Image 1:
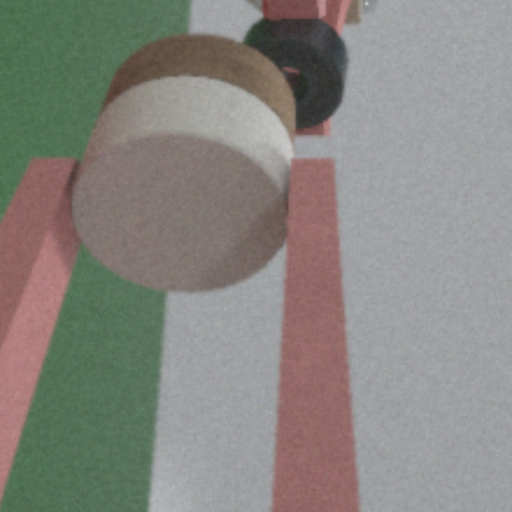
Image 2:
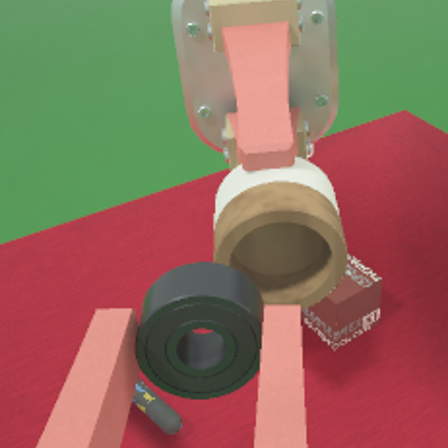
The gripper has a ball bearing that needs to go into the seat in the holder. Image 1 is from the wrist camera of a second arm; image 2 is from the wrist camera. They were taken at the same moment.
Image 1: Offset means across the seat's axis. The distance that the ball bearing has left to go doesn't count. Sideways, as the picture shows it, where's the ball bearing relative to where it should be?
Too far right
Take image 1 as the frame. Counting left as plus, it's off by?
-15 mm
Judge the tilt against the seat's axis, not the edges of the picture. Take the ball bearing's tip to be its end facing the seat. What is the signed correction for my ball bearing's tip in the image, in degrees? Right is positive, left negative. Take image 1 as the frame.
6.9°
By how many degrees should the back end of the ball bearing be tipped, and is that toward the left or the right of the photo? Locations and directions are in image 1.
6.9°, toward the left.
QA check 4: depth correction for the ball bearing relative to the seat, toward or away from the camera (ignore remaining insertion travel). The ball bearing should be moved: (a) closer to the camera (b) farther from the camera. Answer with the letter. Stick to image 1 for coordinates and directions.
a
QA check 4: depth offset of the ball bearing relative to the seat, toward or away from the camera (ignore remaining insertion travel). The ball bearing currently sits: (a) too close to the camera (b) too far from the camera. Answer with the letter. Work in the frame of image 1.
b
